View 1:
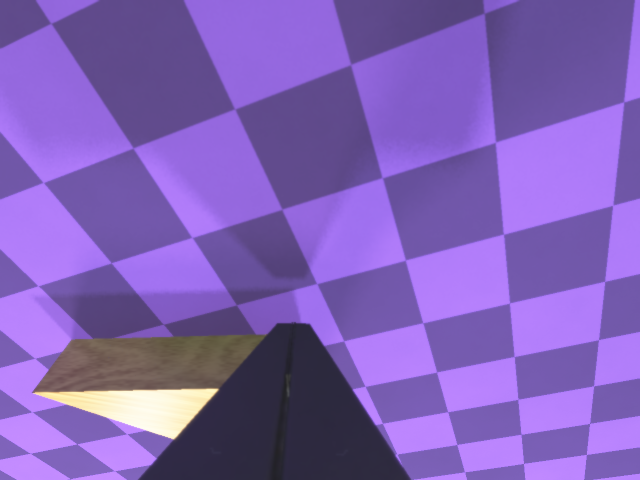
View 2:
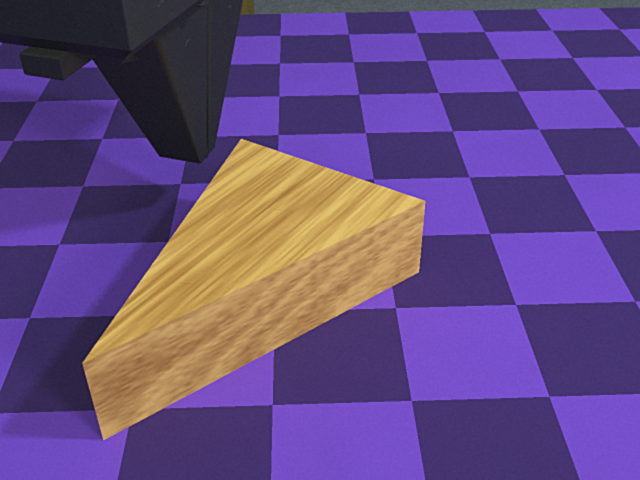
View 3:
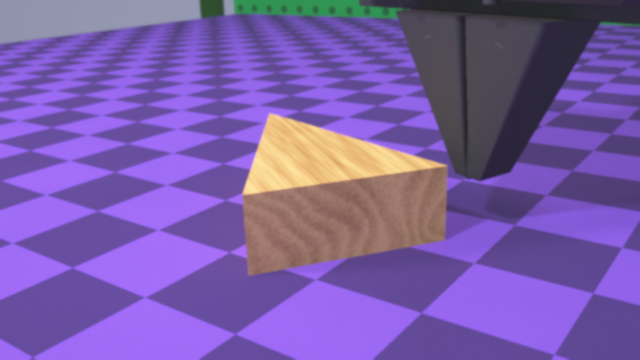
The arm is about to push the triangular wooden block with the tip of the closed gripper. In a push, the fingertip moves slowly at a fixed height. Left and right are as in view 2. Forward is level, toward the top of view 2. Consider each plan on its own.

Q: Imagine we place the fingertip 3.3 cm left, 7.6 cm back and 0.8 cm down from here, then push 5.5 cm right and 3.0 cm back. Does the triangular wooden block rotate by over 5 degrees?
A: Yes

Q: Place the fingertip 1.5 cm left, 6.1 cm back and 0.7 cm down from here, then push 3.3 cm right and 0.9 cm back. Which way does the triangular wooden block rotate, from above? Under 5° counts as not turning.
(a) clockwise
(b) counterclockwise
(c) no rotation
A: b

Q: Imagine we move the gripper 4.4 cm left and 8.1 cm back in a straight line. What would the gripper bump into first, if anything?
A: Nothing

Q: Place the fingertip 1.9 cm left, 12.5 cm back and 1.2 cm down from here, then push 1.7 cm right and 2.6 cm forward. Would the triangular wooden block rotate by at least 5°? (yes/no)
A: no

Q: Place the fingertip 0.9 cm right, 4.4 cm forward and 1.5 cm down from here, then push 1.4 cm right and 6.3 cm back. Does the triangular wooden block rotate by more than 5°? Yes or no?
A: No
